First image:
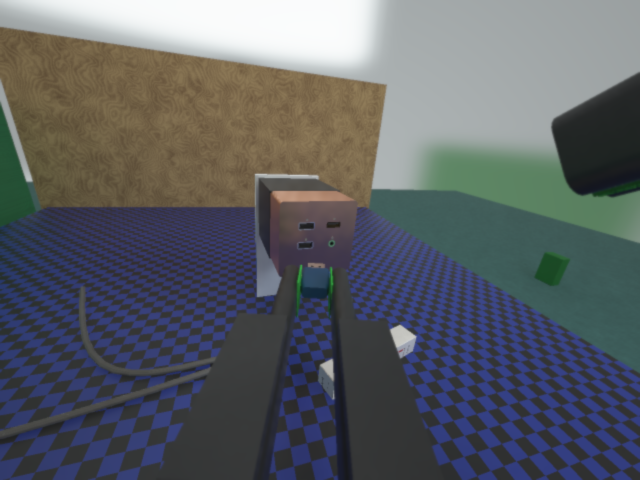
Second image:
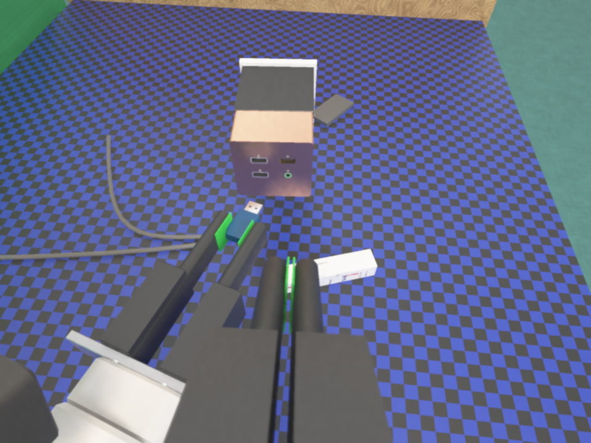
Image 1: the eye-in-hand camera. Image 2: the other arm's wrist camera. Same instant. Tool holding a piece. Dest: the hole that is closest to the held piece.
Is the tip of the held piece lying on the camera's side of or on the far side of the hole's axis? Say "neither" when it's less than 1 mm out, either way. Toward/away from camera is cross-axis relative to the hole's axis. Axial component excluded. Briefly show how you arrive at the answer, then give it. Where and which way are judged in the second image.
The second image: tip at [256, 204], hole at [260, 174]
The first image: tip at [316, 265], hole at [305, 245]
Let g be the gap along the axis, d the offset away from the second image's camera, and s the offset to the right in the second image
s ≈ -0.5 mm
In the second image it looks 24.8 mm out along the axis: 0.73 g + 0.68 d = 24.8
In the first image it looks -3.2 mm across the axis (right is positive): -0.72 d + 0.7 s = -3.2
Solving: g = 30.3 mm, d = 4.0 mm
So: far side
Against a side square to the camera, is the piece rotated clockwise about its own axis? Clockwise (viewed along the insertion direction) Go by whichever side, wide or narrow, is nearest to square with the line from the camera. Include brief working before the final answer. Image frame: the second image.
Across its tip, its midline runs from [250, 202] to [263, 206]
Square to the camera, that would run from [250, 200] to [262, 208]
So it's rolled about 25° counterclockwise
So: no
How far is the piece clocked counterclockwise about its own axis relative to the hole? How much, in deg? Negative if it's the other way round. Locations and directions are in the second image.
1
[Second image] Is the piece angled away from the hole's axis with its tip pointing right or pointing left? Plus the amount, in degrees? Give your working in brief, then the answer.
Tip at [256, 204]
30 mm back along its center line: [239, 231]
If it were straight, that would be at [253, 234]
The difference has a component of 14.1 px left
At about 1.29 px/mm, that's 14.1 / 1.29 = 10.9 mm
Its rear end leans asin(10.9 / 30) = 21° that way, so its tip points right
So: right, 21°
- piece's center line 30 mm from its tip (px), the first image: [314, 285]
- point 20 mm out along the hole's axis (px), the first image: [313, 255]
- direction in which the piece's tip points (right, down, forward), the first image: [0.01, -0.34, 0.94]
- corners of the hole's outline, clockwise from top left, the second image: [252, 172], [267, 172], [267, 176], [253, 176]
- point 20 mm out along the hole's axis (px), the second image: [258, 192]
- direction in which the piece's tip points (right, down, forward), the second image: [0.38, -0.72, 0.58]
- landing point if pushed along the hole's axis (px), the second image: [259, 177]
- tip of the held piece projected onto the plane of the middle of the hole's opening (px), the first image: [304, 249]
